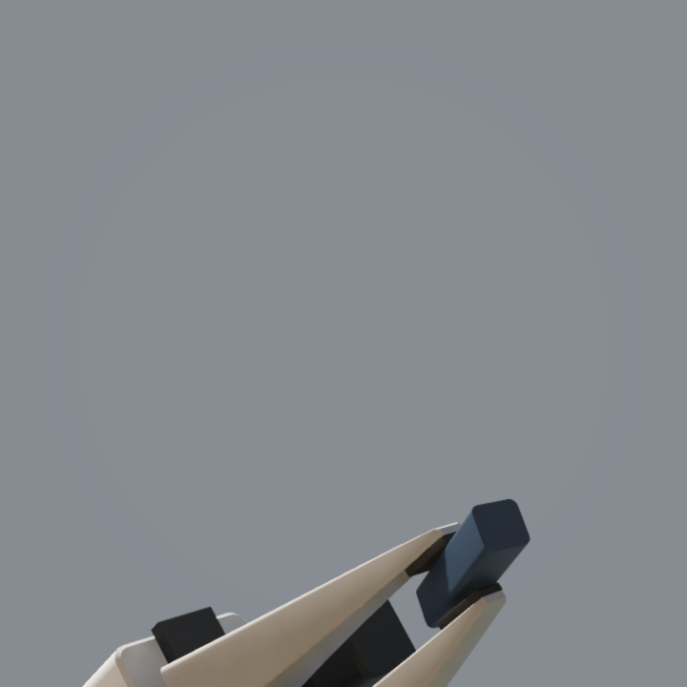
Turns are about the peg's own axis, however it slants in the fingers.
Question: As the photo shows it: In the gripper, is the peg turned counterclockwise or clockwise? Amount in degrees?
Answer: clockwise, 13.5 degrees
